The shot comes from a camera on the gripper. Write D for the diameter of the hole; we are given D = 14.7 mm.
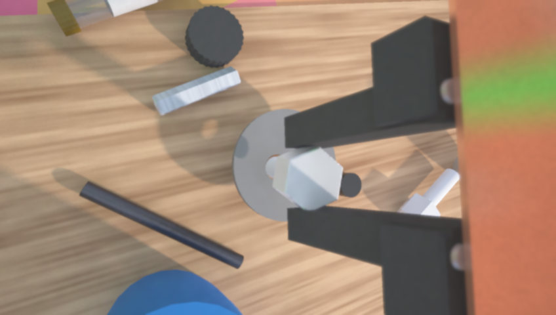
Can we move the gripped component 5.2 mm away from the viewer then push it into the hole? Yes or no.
No. Swing the gripped component's back end 4.5 deg toward the top of the picture and 6.8 deg away from the viewer, pivoting on its leading end. Then make that move, and guide it straight in.
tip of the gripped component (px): x=275, y=167
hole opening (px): x=277, y=167
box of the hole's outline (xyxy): [265, 154, 289, 180]
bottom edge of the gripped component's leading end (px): x=275, y=178
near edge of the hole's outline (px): x=265, y=166
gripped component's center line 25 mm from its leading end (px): x=290, y=172
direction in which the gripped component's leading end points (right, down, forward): [-0.27, -0.06, 0.96]
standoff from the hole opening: 10.2 mm
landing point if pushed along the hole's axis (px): x=268, y=167
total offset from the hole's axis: 5.2 mm
